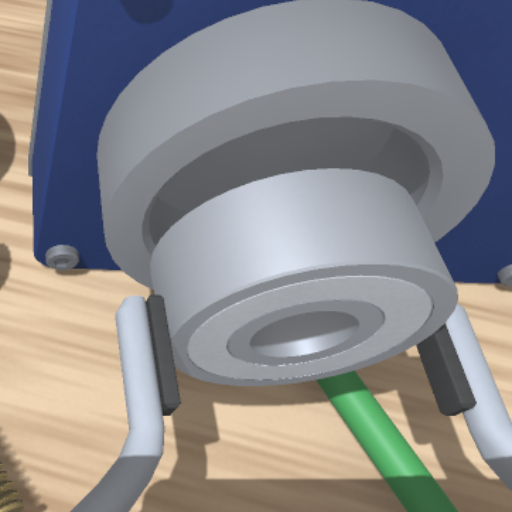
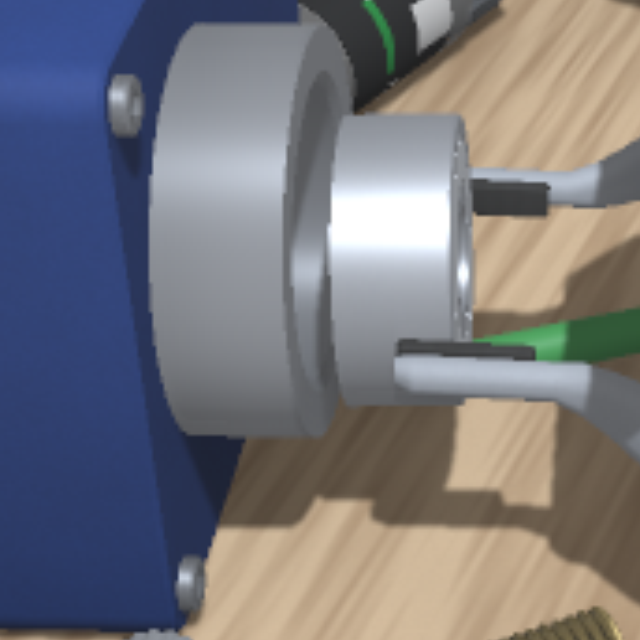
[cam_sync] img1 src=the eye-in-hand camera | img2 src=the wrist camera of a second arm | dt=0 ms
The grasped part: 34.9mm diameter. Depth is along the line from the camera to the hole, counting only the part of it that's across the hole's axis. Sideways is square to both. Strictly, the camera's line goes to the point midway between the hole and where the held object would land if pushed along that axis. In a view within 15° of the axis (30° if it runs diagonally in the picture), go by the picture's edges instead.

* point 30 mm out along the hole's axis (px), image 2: [575, 235]
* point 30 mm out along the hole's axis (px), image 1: [340, 424]
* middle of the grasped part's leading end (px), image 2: [349, 260]
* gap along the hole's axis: 3 mm
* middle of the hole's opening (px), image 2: [323, 231]
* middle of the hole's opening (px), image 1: [281, 217]
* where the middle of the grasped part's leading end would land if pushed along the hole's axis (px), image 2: [326, 260]
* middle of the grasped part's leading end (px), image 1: [274, 250]
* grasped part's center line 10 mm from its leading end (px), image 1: [295, 311]
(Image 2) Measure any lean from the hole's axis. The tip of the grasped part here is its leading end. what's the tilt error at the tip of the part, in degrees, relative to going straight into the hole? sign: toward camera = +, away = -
+3°
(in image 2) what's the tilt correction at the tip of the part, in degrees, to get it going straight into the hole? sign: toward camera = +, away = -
-3°
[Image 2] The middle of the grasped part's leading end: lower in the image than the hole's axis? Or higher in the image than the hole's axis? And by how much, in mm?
3 mm lower
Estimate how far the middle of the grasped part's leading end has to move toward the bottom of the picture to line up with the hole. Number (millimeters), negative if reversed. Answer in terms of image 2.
-3
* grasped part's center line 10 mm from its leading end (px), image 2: [432, 259]
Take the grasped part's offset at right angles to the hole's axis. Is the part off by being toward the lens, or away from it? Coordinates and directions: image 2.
Away from the lens, 2 mm.
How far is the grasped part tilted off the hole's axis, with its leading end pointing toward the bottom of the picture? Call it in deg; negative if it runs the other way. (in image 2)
+2
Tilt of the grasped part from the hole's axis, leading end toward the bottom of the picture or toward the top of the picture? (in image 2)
down
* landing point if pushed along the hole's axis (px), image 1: [270, 234]
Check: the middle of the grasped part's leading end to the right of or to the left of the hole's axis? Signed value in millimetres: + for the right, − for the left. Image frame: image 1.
-2
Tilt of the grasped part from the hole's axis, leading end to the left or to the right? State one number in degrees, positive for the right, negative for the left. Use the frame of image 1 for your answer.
-3
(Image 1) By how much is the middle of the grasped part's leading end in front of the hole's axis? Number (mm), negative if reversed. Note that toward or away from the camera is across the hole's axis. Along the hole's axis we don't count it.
-4
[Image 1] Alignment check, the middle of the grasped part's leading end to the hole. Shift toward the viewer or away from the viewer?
toward
